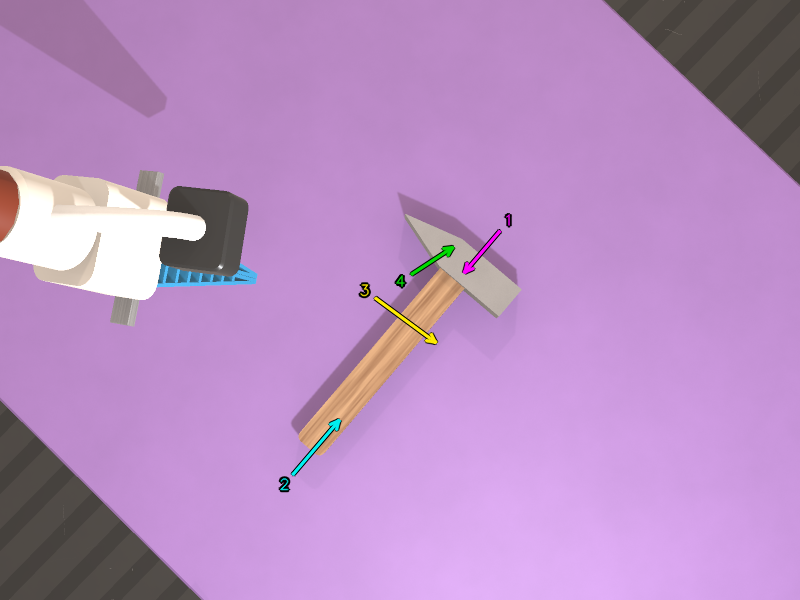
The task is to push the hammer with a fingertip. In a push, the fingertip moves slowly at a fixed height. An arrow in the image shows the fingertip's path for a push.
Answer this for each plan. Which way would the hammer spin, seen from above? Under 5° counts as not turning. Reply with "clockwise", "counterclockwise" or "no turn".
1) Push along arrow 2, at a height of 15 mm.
no turn
